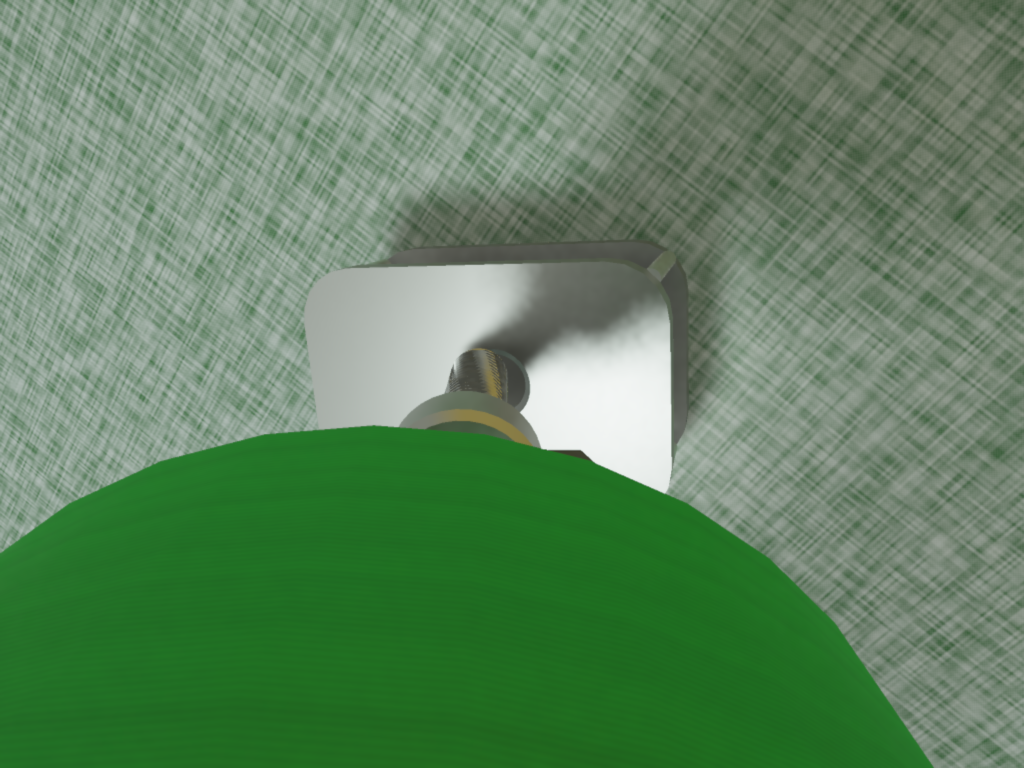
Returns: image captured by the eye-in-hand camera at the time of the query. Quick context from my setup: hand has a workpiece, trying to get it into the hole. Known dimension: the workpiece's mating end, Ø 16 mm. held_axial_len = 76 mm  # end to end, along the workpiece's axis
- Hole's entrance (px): x=494, y=385
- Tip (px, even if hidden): x=479, y=374
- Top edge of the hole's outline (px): x=494, y=356
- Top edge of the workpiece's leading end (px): x=478, y=349
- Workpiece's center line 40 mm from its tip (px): x=471, y=423
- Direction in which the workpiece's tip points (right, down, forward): [0.00, -0.29, 0.96]
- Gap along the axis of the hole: 2.3 mm
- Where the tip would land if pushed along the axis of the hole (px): x=481, y=372

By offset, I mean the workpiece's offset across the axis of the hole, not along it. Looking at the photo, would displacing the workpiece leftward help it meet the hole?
No

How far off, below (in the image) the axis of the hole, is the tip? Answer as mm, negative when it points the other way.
-3.4

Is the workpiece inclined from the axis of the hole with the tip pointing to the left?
Yes

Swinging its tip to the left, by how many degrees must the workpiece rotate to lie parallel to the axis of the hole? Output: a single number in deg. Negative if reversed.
-17.3
